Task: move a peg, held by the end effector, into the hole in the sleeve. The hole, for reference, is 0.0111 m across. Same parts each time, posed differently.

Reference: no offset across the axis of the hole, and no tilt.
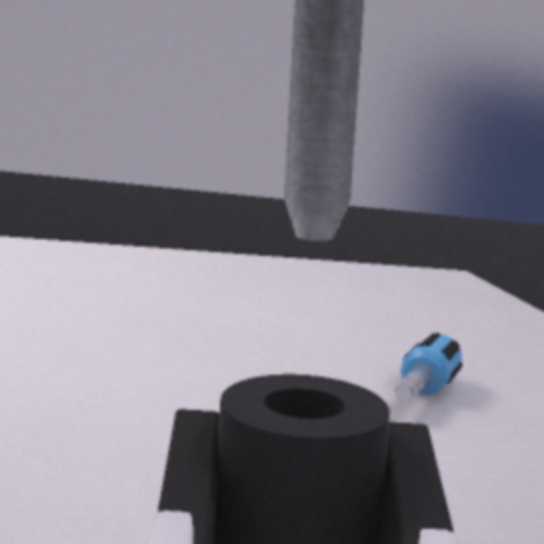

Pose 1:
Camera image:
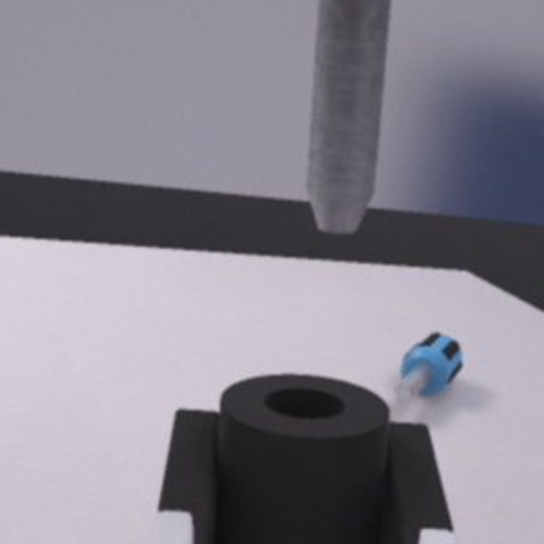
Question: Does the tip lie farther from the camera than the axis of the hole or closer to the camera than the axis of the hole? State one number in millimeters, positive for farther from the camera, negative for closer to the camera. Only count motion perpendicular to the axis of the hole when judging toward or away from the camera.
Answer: -1.7
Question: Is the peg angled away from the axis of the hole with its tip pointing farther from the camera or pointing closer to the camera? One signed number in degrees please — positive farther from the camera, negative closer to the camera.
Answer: 4
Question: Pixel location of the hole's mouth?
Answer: (304, 403)

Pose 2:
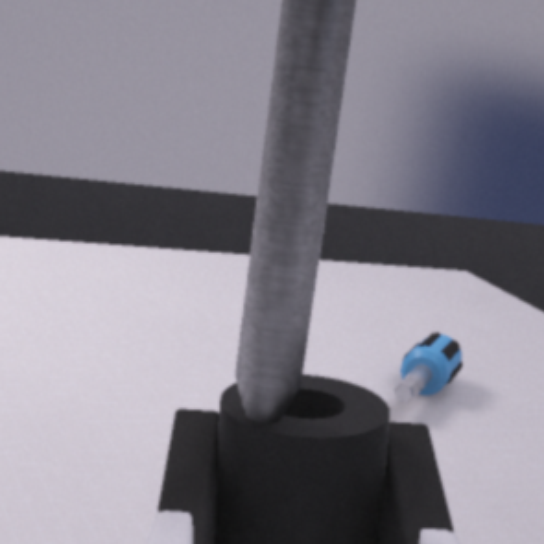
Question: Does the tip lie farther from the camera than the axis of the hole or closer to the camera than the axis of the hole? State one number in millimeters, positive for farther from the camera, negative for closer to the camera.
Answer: -6.3
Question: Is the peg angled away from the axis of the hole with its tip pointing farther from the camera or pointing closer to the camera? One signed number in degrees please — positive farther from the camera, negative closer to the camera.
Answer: 1
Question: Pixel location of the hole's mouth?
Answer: (304, 403)

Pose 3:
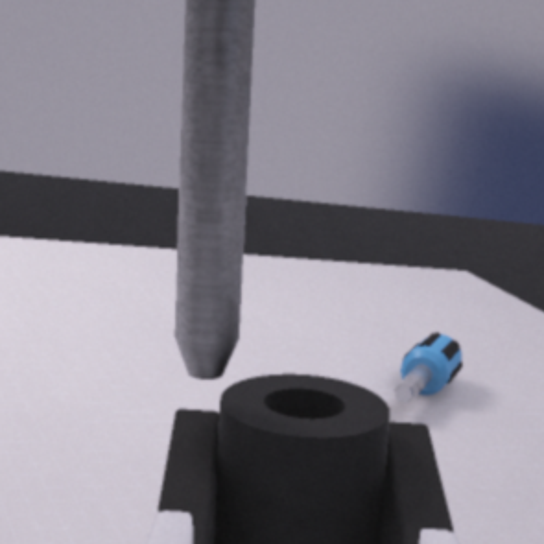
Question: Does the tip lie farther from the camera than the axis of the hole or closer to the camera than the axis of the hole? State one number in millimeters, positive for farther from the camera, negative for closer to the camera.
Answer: -1.8
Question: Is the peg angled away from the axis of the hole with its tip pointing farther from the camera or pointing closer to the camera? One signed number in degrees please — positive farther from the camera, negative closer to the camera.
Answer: 0
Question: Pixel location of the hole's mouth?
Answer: (304, 403)

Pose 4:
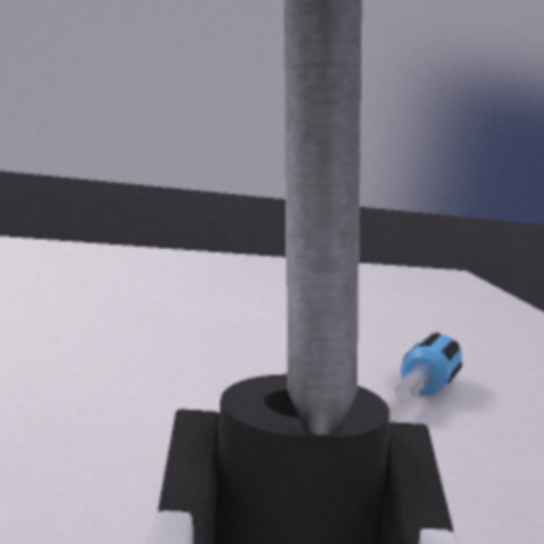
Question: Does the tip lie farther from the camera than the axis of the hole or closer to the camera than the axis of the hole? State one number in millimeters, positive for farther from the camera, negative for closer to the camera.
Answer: -10.7
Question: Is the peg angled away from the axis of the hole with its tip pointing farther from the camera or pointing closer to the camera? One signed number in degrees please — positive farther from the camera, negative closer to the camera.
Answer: 4
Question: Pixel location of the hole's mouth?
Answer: (304, 403)

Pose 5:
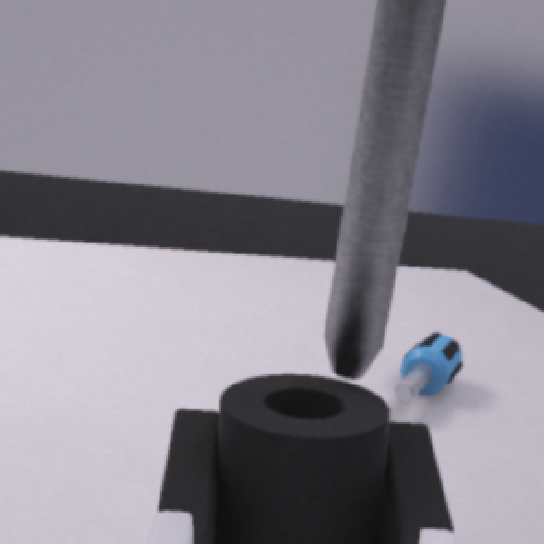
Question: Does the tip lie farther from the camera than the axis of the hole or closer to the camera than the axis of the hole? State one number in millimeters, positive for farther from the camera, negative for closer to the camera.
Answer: 11.5
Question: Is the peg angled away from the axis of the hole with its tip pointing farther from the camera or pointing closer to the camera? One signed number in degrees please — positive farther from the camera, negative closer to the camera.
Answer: 6
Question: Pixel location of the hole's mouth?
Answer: (304, 403)

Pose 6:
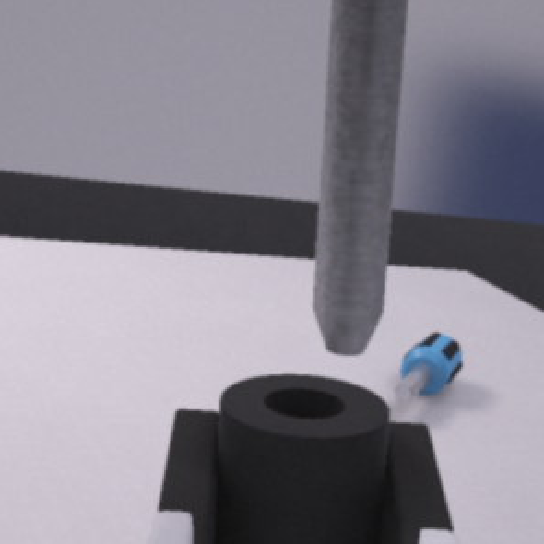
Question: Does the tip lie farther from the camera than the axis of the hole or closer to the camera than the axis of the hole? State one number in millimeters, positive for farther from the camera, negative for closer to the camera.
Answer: -9.0
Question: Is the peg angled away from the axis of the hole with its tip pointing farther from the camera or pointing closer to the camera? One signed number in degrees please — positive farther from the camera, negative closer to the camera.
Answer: 0
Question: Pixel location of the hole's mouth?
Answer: (304, 403)
